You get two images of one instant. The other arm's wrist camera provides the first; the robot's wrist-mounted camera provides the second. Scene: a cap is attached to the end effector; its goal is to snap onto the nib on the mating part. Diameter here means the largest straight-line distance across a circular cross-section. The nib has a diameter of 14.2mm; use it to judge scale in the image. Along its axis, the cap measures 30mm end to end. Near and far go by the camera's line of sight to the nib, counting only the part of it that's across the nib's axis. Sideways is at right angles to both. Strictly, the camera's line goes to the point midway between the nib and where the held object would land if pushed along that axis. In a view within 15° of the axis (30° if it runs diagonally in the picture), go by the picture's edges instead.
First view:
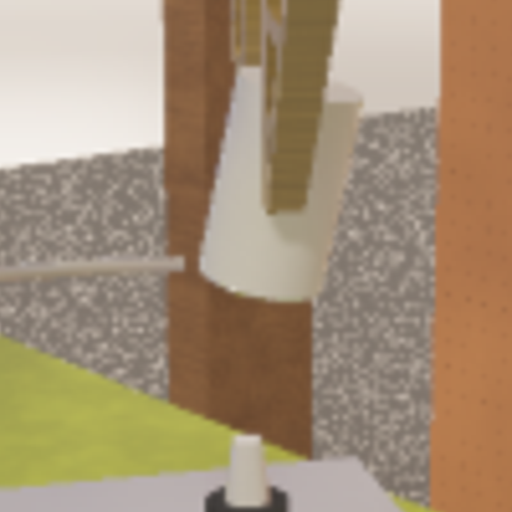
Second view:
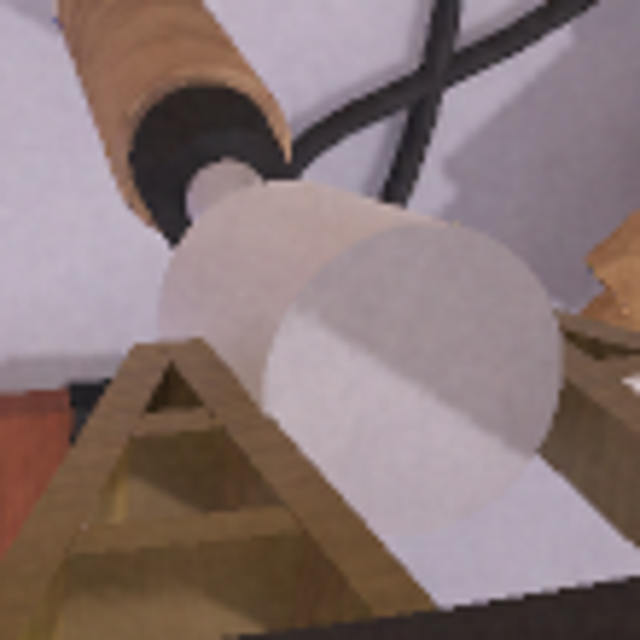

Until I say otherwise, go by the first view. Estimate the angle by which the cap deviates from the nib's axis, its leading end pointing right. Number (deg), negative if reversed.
-11

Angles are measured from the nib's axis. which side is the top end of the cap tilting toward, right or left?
right

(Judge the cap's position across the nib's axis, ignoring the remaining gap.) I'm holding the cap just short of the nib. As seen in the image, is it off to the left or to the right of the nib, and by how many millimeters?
To the right, 2 mm

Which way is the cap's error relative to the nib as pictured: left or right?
Right

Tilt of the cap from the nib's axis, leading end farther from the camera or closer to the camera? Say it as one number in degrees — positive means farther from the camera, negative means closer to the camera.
3

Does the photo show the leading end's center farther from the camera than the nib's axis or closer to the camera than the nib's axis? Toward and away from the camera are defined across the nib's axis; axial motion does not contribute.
farther

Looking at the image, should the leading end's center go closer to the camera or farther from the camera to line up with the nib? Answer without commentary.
closer

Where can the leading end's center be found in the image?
(260, 279)

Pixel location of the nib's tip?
(247, 438)

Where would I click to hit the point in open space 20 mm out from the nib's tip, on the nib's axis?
(246, 311)

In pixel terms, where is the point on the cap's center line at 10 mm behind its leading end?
(273, 215)

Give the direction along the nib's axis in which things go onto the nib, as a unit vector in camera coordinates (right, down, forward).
[-0.01, 0.97, 0.26]

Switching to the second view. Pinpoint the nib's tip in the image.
(243, 232)

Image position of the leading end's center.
(281, 306)

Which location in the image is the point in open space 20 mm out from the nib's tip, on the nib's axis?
(284, 312)

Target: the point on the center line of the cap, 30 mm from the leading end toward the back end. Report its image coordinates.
(416, 381)

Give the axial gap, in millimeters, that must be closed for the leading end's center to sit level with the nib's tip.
25 mm

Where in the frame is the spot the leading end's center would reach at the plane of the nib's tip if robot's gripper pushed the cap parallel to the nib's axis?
(230, 207)

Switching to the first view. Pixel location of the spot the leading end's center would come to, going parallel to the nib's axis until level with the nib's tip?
(260, 435)
